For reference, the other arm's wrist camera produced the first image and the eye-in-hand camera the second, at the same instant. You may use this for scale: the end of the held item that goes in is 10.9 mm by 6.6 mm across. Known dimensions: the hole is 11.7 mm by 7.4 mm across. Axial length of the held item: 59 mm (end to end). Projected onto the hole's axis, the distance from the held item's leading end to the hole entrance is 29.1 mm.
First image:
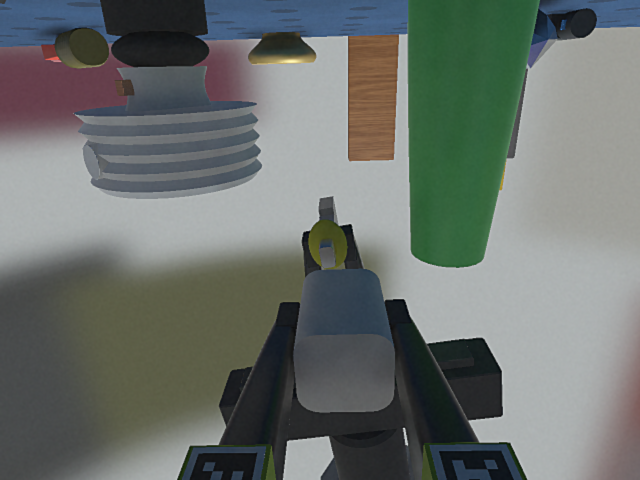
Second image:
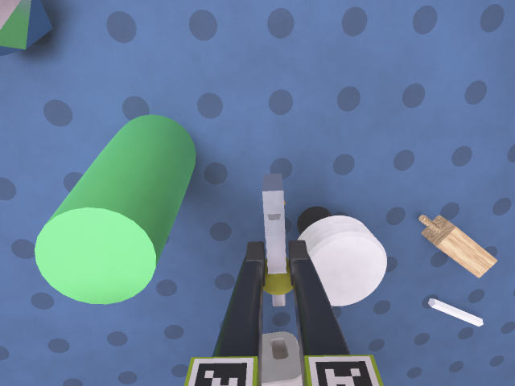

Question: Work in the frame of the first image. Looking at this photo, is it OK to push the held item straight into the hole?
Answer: Not yet. Twist the held item 8° counterclockwise, as seen from its rear end. Move the held item 1.0 mm right and 1.9 mm to the far side. Then guide it straight in.

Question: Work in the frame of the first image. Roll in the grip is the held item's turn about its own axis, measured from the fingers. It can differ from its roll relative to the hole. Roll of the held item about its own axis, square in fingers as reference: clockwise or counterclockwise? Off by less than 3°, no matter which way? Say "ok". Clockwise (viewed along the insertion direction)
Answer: ok

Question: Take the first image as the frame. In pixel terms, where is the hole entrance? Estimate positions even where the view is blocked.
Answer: (328, 293)

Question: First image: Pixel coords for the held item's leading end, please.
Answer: (327, 257)

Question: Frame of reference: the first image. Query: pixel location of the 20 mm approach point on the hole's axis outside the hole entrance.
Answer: (329, 270)

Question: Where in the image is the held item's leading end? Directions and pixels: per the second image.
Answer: (278, 298)

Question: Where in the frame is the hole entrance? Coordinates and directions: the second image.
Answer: (279, 348)

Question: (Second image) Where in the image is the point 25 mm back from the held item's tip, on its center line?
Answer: (276, 253)

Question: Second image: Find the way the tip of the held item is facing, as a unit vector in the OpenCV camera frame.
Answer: [0.07, 0.93, 0.37]

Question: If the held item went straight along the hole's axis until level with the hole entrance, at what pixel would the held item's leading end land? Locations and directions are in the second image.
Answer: (280, 344)

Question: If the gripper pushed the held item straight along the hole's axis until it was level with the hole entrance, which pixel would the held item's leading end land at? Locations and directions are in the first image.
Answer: (326, 289)
